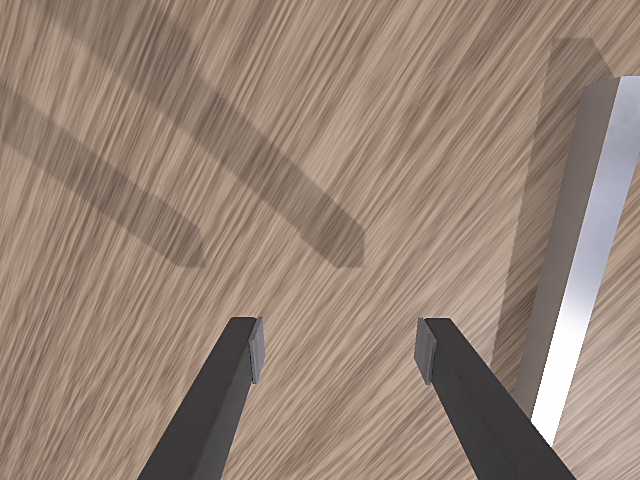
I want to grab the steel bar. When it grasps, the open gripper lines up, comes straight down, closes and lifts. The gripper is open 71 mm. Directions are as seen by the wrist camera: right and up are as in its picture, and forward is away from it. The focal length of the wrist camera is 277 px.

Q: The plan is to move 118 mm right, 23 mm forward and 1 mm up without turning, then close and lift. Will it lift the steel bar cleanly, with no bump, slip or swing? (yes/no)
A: yes

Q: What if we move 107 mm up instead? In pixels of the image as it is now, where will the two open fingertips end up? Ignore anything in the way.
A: (264, 110) and (415, 109)

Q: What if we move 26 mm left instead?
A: (208, 336) and (359, 337)

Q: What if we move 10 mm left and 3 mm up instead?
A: (242, 330) and (393, 331)

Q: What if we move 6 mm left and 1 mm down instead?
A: (252, 338) and (403, 339)
